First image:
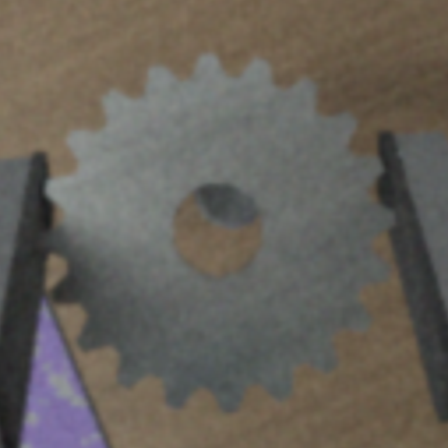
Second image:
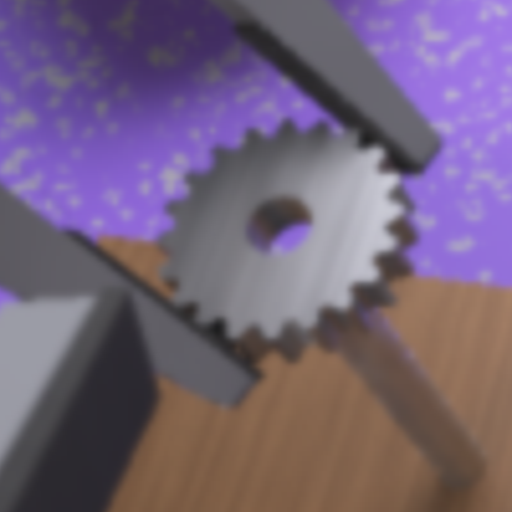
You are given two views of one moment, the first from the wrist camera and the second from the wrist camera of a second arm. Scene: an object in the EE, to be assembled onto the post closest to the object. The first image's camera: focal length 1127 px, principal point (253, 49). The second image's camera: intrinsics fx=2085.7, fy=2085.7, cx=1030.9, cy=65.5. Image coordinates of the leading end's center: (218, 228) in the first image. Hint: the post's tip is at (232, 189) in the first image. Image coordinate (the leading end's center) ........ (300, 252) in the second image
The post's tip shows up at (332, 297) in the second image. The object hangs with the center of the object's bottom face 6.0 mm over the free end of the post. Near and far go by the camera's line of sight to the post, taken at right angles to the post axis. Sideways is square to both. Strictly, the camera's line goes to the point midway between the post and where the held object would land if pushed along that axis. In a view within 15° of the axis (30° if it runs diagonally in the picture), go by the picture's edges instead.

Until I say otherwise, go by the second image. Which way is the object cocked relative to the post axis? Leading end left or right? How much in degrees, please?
0 deg
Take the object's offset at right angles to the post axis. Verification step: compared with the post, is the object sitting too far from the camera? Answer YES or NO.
YES
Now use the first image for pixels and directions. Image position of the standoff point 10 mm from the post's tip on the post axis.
(233, 187)
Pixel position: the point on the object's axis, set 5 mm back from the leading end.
(218, 229)
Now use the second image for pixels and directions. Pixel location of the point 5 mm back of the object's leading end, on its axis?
(285, 233)
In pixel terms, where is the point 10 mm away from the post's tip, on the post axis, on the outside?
(303, 259)
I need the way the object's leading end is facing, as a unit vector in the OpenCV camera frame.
[0.04, 0.51, 0.86]
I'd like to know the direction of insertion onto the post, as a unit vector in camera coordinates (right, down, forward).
[0.04, 0.51, 0.86]
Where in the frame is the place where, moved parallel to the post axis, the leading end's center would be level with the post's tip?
(318, 275)
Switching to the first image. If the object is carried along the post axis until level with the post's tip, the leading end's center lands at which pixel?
(218, 227)
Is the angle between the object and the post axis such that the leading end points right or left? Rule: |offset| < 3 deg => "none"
none
